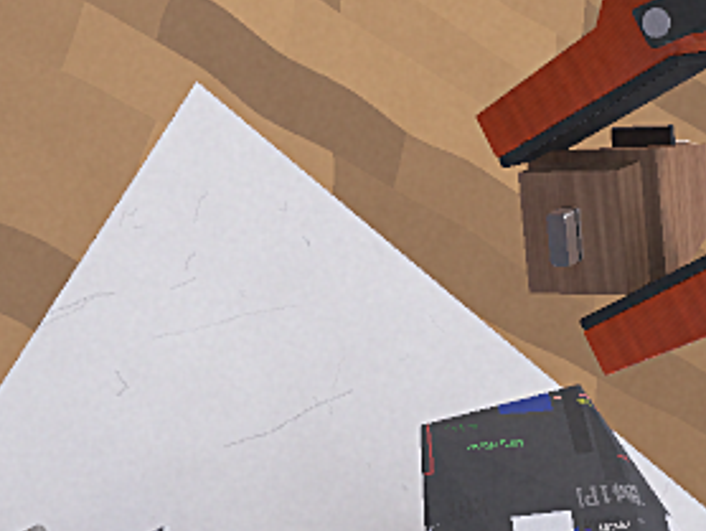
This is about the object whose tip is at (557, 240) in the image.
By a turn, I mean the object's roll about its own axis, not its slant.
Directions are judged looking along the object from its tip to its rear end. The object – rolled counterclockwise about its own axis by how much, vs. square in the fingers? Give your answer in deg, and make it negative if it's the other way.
-26
